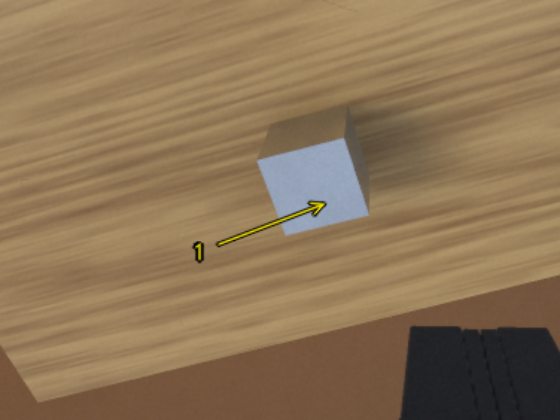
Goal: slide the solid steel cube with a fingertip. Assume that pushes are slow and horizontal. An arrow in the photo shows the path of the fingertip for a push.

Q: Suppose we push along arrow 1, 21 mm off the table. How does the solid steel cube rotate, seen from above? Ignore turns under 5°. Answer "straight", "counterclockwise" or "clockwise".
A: counterclockwise

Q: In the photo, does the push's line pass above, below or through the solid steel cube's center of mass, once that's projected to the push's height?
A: Below it

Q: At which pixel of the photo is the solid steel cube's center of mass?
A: (317, 167)

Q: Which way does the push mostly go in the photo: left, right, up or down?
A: right

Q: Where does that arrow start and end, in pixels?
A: From (218, 244) to (323, 204)
